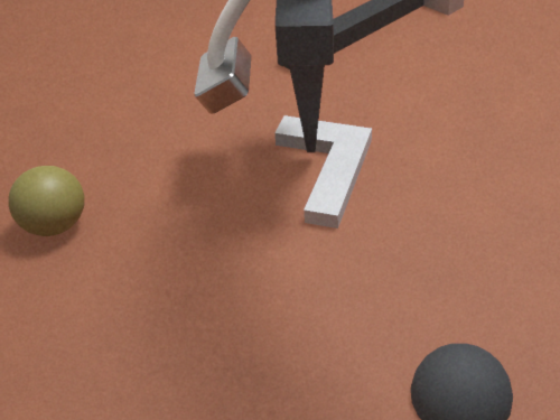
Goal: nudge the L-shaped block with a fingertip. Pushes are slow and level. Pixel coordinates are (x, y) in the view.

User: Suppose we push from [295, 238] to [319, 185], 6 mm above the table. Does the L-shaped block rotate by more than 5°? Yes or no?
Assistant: No
